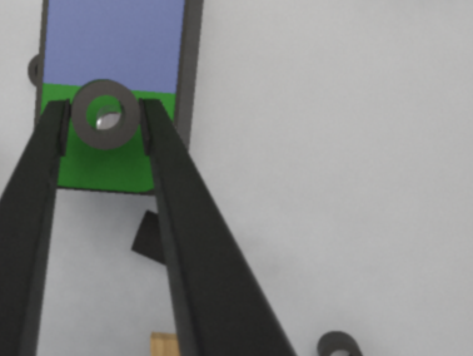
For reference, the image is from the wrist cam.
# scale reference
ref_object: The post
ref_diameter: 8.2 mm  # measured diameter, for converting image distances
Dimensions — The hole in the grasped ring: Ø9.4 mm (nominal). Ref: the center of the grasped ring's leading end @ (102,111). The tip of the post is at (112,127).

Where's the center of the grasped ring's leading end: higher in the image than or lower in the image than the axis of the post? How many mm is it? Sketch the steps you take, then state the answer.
Leading end at (102,111), post at (112,127)
Gap along the axis ≈ 0.7 mm
Pushed straight on, it lands at (102,110)
Its miss has a component of 16.9 px up in the image
Scale that way ≈ 3.89 px/mm
Offset = 16.9 / 3.89 = 4.3 mm
Final answer: 4.3 mm higher
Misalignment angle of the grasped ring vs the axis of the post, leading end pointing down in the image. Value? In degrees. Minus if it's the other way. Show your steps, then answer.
Leading end at (102,111)
10 mm back along its center line: (106,115)
If it were straight, that would be at (103,116)
The difference has a component of 0.3 px up in the image
At about 4.23 px/mm, that's 0.3 / 4.23 = 0.1 mm
Its back end leans asin(0.1 / 10) = 1° that way, so its leading end points down in the image
Final answer: 1
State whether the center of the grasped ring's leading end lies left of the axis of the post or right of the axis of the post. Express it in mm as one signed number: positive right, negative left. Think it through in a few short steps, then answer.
Leading end at (102,111), post at (112,127)
Gap along the axis ≈ 0.7 mm
Pushed straight on, it lands at (102,110)
Its miss has a component of 10.4 px left
Scale that way ≈ 3.91 px/mm
Offset = 10.4 / 3.91 = 2.7 mm
Final answer: -2.7
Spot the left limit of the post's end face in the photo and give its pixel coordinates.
(99,127)
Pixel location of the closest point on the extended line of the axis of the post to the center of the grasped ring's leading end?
(113,128)
